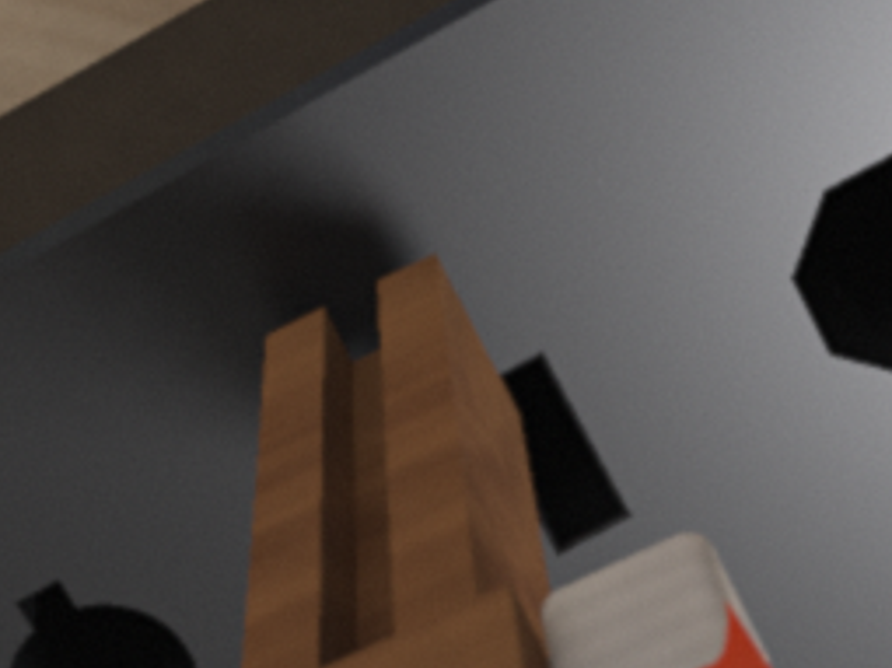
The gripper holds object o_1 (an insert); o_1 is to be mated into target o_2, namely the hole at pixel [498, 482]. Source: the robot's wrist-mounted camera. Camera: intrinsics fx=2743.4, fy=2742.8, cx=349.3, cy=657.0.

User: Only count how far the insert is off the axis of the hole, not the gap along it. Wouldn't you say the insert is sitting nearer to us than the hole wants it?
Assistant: Yes

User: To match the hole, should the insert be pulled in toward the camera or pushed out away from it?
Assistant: Pushed out

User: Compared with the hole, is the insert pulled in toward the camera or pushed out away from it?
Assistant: Pulled in

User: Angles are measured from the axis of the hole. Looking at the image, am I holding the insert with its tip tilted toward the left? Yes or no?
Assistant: No

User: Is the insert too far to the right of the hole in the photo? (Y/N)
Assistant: N

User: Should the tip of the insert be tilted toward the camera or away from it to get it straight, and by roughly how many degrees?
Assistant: Toward the camera, 2°

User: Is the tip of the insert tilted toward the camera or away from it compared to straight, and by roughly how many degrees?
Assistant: Away from the camera, 2°
